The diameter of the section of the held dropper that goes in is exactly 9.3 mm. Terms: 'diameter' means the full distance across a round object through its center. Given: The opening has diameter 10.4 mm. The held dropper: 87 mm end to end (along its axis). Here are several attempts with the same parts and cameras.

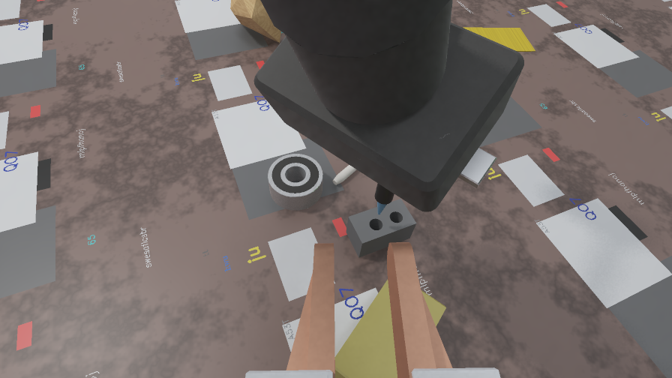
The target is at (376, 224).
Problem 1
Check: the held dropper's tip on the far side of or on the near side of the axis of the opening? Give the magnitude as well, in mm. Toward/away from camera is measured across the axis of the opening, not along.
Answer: 0.0 mm
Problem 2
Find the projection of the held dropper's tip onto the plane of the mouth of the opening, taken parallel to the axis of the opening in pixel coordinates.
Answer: (376, 224)

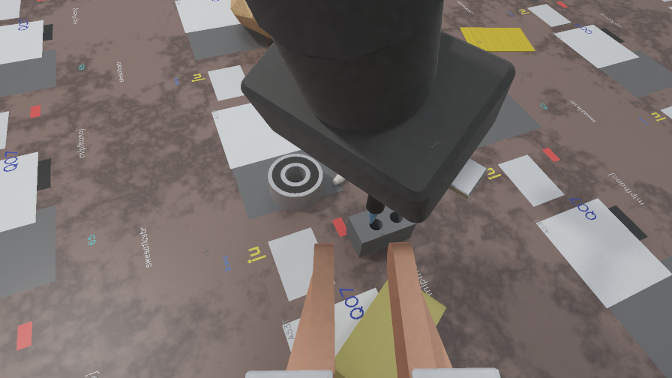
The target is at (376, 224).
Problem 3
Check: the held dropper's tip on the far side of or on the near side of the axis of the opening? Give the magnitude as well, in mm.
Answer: Near side, 8.7 mm
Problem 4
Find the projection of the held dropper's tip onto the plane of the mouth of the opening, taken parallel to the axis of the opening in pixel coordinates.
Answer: (368, 232)
